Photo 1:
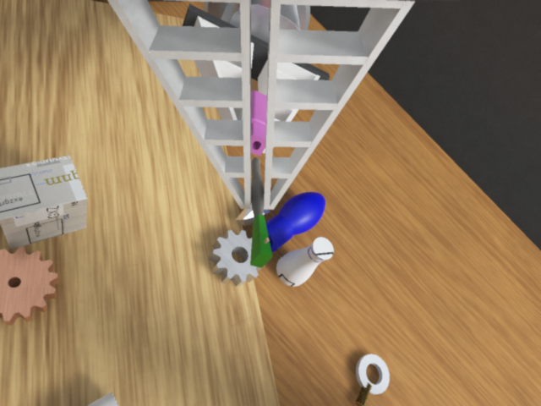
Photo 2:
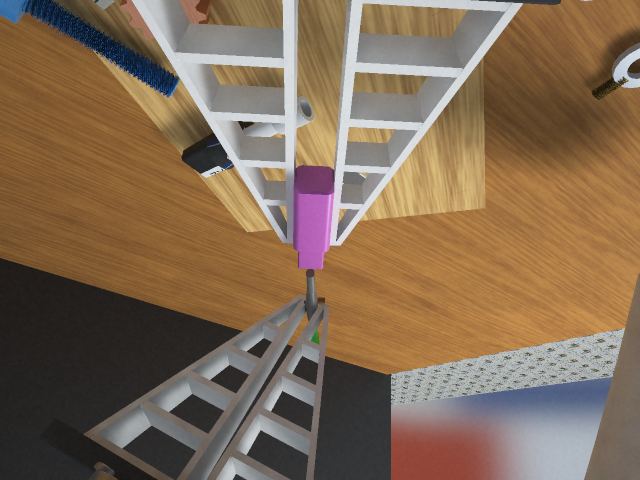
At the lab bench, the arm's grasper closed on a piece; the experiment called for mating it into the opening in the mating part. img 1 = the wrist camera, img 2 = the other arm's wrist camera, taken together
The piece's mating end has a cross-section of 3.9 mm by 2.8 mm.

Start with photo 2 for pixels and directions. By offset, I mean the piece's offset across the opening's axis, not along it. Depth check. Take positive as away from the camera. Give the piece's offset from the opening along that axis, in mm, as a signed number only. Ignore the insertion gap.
+1.0
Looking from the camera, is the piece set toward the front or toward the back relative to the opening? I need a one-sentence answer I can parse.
It is set toward the back.
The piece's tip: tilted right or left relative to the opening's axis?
Left
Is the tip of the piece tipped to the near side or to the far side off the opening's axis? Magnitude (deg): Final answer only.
0 degrees
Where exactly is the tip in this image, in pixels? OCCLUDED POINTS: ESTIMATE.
(310, 272)
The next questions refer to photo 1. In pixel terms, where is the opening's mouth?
(256, 145)
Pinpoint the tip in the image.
(255, 160)
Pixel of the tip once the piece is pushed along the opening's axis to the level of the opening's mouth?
(255, 147)
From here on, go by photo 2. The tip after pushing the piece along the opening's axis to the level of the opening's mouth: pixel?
(311, 255)
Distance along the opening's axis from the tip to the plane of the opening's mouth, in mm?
8.6 mm
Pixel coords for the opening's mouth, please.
(310, 258)
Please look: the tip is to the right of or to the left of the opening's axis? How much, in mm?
Right, 0.1 mm
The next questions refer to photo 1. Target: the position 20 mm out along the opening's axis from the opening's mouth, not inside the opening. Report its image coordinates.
(255, 178)
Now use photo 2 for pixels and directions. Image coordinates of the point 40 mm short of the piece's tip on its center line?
(313, 337)
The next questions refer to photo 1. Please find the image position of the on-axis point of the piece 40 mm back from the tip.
(260, 241)
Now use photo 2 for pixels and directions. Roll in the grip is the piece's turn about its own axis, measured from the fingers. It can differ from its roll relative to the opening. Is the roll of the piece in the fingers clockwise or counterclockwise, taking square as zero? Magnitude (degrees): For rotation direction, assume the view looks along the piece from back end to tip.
Clockwise, 28 degrees
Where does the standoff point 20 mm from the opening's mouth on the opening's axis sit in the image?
(309, 296)
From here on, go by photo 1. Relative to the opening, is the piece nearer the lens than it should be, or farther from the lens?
Farther
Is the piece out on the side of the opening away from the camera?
Yes
